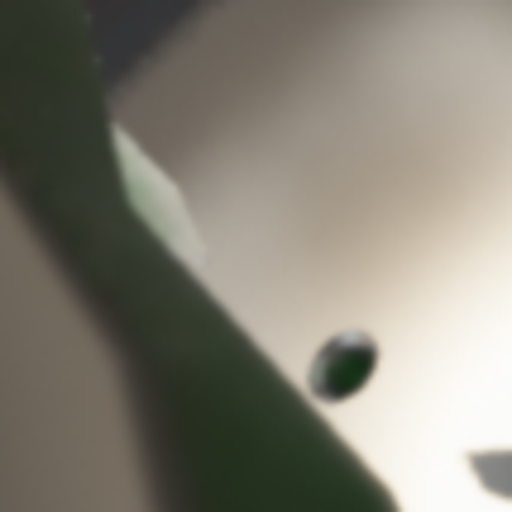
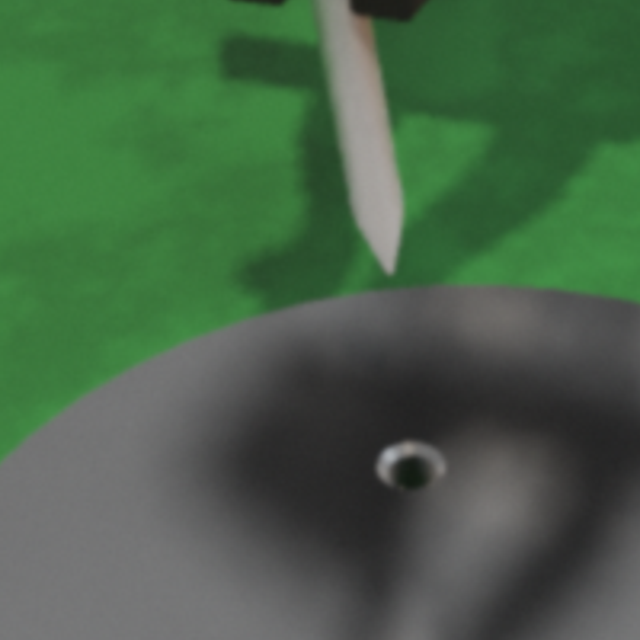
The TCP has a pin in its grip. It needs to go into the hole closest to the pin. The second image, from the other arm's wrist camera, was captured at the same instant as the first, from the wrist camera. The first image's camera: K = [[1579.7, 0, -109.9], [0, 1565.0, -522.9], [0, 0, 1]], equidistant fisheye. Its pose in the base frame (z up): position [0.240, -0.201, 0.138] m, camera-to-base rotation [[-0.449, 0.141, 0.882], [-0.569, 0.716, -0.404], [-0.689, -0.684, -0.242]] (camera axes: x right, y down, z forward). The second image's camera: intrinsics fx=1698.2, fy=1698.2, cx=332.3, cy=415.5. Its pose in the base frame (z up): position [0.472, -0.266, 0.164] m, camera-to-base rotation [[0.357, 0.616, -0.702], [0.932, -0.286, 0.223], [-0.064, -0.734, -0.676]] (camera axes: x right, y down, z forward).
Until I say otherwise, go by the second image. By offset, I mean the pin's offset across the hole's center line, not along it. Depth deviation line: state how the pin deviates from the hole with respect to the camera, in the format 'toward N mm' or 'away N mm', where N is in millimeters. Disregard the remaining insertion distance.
away 4 mm

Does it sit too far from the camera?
Yes.

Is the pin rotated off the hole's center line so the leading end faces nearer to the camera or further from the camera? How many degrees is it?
0 degrees

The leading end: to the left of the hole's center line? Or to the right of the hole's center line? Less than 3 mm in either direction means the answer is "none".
none

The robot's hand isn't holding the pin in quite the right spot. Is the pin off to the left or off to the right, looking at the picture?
It's off to the left.
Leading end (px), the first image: [203, 262]
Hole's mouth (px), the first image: [342, 366]
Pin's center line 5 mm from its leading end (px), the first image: [170, 230]
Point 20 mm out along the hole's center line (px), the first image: [213, 276]
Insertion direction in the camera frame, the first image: [0.69, 0.68, 0.24]
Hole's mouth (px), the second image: [411, 466]
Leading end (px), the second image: [389, 270]
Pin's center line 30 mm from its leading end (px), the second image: [343, 25]
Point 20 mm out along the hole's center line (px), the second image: [405, 333]
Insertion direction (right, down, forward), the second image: [0.06, 0.73, 0.68]
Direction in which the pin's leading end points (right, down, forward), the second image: [0.17, 0.73, 0.67]
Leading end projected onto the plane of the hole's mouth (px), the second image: [398, 443]
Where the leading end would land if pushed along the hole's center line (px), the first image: [373, 380]
